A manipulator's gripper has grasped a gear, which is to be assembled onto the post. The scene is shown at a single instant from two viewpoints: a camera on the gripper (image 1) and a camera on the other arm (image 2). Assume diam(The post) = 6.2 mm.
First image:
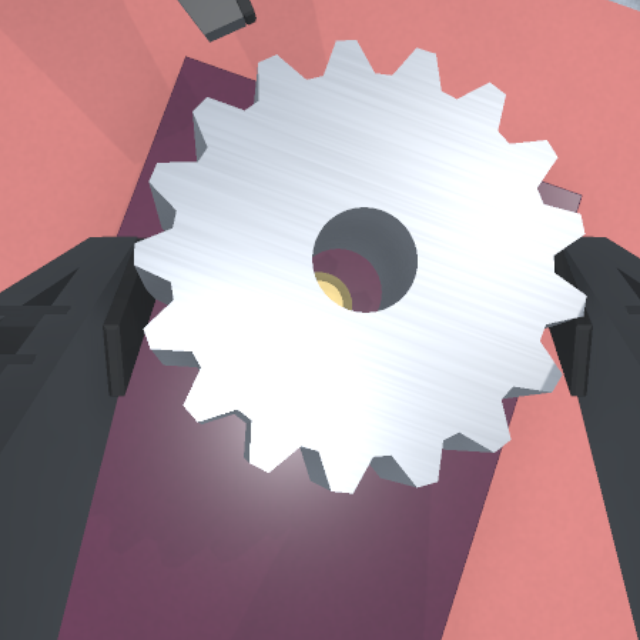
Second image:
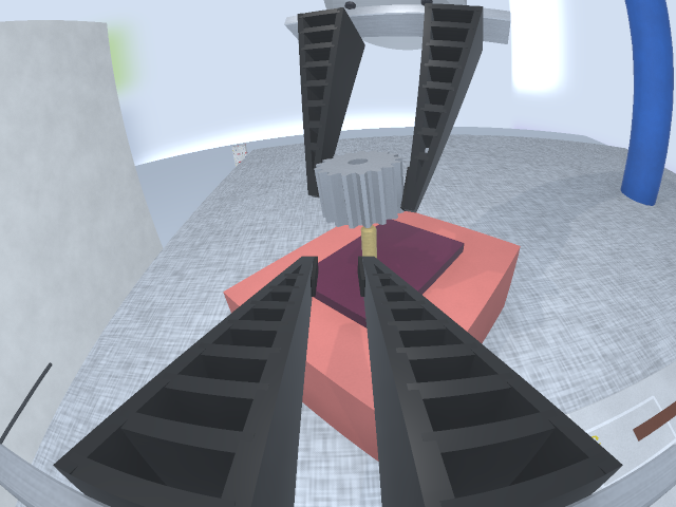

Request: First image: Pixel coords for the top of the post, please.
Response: [319, 304]

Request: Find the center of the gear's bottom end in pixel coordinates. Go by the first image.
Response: [338, 291]

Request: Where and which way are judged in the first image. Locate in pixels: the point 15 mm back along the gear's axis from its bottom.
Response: [358, 267]

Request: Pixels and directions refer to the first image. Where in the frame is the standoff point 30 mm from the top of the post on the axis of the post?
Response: [330, 264]

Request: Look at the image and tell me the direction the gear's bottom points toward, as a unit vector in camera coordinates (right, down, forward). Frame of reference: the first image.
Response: [-0.10, 0.17, 0.98]

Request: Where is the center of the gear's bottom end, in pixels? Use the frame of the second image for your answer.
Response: [363, 209]

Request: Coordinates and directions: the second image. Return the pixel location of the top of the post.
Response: [368, 226]

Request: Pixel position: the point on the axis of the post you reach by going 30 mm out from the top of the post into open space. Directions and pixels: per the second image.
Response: [364, 153]

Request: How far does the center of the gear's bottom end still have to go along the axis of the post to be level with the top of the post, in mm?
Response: 8 mm

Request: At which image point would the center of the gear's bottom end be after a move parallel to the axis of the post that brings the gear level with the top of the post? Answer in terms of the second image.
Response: [364, 226]

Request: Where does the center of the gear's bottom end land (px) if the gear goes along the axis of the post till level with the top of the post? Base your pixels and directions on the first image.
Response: [335, 300]

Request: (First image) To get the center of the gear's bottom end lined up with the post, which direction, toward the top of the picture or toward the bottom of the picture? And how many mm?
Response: 0 mm

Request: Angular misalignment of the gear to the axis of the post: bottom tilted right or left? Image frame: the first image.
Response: Left

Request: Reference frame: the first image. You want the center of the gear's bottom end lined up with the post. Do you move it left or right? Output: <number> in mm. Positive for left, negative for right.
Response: 1

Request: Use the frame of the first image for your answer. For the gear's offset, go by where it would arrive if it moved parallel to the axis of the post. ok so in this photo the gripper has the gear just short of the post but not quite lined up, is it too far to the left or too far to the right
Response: too far to the right

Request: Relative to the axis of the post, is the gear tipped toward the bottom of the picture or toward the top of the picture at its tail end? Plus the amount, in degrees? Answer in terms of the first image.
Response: Up, 1.0 deg
